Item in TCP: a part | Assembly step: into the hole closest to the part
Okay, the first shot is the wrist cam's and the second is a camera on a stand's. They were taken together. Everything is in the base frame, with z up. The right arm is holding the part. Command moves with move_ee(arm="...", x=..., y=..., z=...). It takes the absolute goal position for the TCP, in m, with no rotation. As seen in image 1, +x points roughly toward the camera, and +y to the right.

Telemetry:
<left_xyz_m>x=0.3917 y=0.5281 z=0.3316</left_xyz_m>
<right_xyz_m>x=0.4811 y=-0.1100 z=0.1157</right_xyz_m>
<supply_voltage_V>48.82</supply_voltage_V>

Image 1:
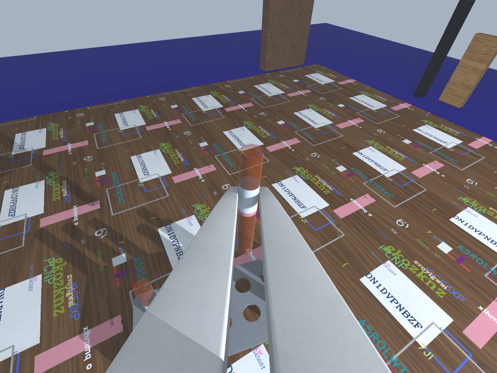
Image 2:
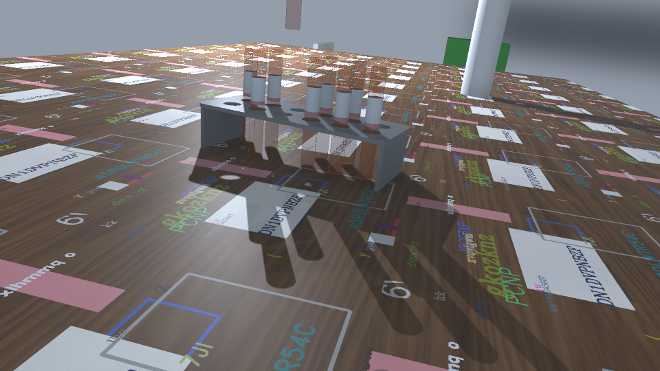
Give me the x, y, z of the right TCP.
x=0.4811 y=-0.1100 z=0.1157

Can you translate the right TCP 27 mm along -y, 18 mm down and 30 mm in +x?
move_ee(arm="right", x=0.5111, y=-0.1370, z=0.0977)

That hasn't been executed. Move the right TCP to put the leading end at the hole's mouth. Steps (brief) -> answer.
Now at x=0.4811 y=-0.1100 z=0.1157
Move by x=-0.0038 y=-0.0009 z=-0.0646
x: 0.4811 - 0.0038 = 0.4773
y: -0.1100 - 0.0009 = -0.1109
z: 0.1157 - 0.0646 = 0.0511
Answer: move_ee(arm="right", x=0.4773, y=-0.1109, z=0.0511)
